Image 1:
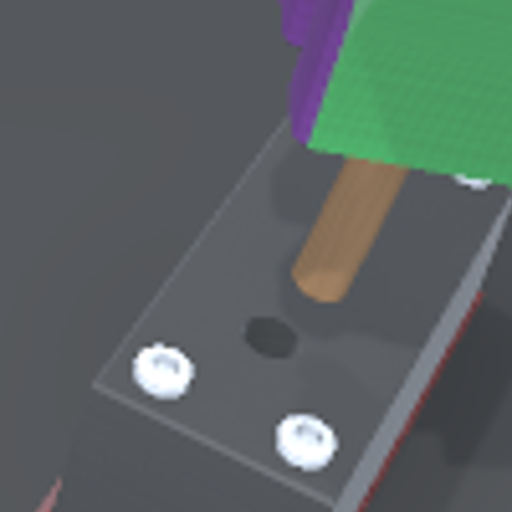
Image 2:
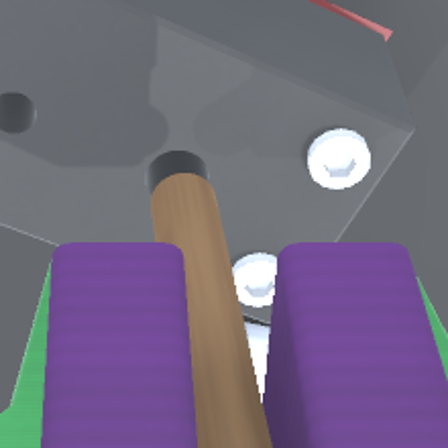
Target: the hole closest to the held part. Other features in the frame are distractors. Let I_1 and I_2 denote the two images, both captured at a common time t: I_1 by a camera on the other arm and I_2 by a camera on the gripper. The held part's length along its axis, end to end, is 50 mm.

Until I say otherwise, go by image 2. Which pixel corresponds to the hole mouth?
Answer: [177, 178]
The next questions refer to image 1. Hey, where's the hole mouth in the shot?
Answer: [271, 337]
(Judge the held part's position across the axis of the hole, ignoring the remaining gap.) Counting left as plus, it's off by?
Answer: -2.8 mm
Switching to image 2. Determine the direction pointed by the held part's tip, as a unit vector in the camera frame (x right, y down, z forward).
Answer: [-0.04, -0.59, 0.81]
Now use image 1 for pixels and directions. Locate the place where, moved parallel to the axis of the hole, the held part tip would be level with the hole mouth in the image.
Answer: [297, 342]
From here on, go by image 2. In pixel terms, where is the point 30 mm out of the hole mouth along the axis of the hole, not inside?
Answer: [192, 379]
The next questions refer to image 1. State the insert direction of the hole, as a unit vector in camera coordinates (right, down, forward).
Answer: [-0.24, 0.83, 0.50]
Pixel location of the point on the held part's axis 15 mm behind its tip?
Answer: [370, 177]
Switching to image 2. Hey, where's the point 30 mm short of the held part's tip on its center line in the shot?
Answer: [218, 398]
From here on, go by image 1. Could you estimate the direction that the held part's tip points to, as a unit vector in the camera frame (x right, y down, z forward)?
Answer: [-0.32, 0.79, 0.53]
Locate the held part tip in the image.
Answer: [319, 282]
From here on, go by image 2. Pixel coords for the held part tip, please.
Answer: [182, 200]
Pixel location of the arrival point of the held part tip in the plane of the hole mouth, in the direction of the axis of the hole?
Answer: [179, 152]
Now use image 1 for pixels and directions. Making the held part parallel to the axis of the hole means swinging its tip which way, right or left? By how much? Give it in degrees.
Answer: Right, 5°
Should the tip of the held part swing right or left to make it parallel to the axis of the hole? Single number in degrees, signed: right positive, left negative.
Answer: 5
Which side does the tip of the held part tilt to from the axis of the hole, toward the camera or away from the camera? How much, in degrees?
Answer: Away, 1°
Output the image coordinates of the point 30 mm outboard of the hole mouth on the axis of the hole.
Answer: [348, 114]
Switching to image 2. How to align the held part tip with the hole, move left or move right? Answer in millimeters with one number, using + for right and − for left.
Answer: -0.4
